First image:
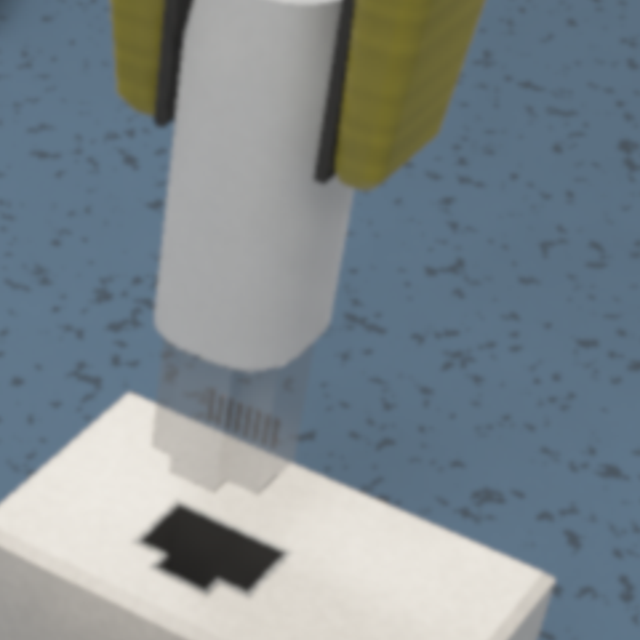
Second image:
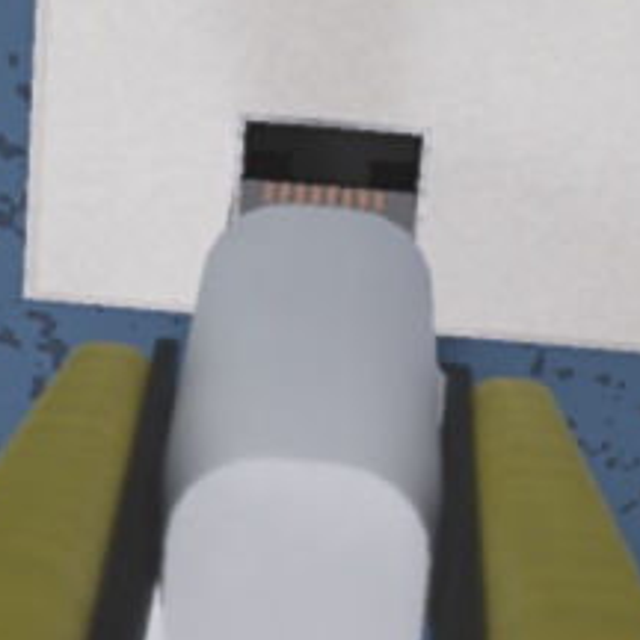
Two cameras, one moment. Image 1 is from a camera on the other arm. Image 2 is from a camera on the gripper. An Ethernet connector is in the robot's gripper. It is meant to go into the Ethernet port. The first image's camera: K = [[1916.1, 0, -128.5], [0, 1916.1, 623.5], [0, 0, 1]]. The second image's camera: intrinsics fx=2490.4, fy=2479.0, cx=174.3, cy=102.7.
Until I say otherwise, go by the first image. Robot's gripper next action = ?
It's lined up and straight, so slide it straight in.
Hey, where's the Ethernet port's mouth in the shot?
(212, 547)
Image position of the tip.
(221, 455)
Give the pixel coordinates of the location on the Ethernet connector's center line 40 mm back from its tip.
(279, 61)
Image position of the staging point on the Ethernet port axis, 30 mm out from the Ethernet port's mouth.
(247, 289)
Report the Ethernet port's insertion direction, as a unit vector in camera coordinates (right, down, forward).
[0.02, 0.72, 0.69]
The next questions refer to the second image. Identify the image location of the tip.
(320, 233)
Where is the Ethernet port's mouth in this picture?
(330, 176)
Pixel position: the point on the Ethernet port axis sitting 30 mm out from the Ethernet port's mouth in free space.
(316, 348)
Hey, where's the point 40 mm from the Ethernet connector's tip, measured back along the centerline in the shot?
(299, 509)
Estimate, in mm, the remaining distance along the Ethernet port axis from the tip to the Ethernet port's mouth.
11.3 mm
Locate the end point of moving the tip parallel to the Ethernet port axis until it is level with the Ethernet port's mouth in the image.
(325, 175)
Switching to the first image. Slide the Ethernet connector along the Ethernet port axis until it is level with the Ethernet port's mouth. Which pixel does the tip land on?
(209, 545)
